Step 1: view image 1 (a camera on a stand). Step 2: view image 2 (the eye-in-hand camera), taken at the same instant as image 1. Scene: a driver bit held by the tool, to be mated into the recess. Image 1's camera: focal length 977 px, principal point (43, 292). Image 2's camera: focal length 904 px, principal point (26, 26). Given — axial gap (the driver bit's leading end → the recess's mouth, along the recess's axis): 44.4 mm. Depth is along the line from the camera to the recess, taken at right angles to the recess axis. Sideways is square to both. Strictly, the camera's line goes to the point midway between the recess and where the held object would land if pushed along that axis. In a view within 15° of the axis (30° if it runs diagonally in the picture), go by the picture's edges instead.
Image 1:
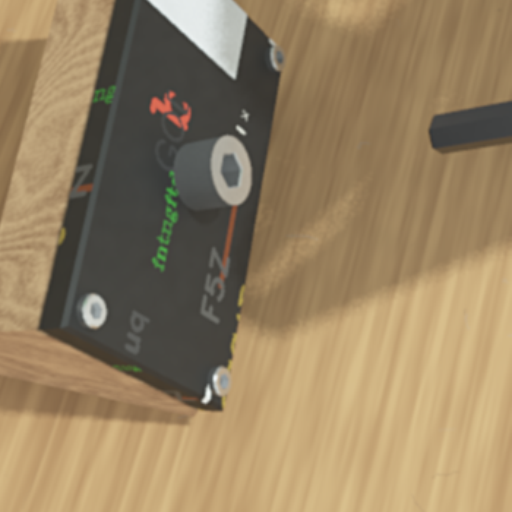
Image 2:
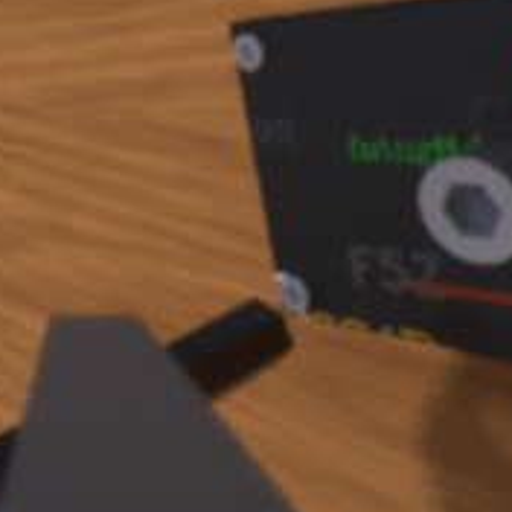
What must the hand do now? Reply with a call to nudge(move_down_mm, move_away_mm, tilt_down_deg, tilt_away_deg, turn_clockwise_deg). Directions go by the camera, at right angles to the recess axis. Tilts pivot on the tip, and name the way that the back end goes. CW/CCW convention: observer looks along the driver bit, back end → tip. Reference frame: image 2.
nudge(-0.2, 0.0, 0, 0, -18)
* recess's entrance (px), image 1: (231, 170)
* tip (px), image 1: (435, 135)
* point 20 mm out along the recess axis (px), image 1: (315, 155)
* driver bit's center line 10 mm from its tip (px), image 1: (491, 125)
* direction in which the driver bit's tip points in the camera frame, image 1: [-0.71, 0.06, 0.70]
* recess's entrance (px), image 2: (470, 210)
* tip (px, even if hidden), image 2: (269, 328)
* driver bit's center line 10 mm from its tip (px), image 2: (208, 363)
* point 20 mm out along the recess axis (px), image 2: (390, 256)
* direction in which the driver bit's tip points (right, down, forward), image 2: [0.79, -0.17, 0.59]
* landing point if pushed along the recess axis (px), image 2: (471, 212)
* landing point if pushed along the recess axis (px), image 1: (232, 170)
